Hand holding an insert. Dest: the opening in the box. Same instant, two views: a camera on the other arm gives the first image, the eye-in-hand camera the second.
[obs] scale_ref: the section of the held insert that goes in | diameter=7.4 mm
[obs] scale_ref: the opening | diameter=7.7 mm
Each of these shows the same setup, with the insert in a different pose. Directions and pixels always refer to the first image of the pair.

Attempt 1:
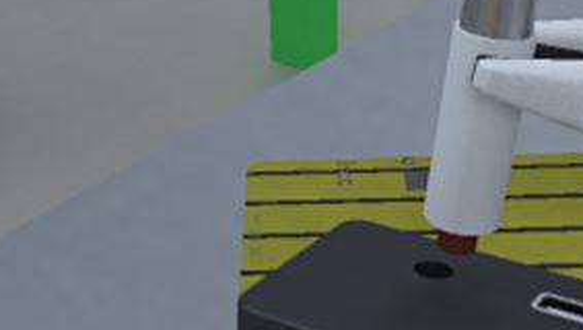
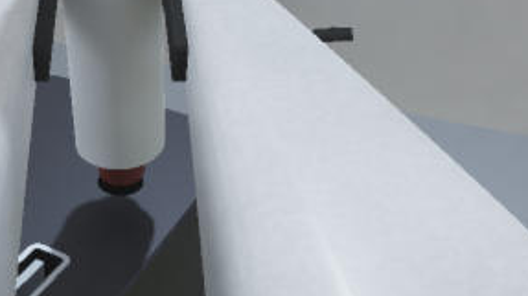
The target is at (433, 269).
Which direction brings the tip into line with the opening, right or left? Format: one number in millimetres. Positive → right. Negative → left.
-4

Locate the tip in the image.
(456, 246)

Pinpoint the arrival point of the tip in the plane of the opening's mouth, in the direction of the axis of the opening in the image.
(453, 270)

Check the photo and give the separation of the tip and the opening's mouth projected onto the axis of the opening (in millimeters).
5 mm

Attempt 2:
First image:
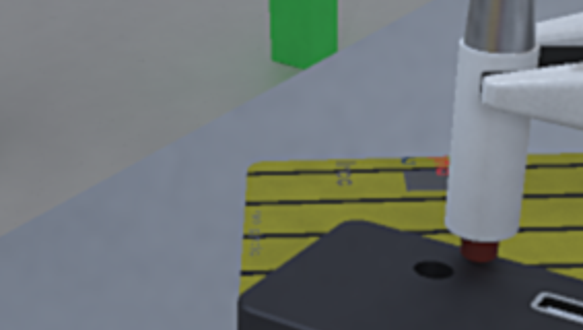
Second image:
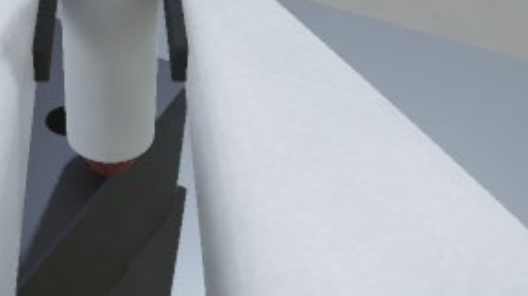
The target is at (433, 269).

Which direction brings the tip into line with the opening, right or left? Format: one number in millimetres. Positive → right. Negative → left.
-8

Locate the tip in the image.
(478, 253)

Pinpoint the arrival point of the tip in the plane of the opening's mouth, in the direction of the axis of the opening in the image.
(478, 254)

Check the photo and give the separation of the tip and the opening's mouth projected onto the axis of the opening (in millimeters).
0 mm
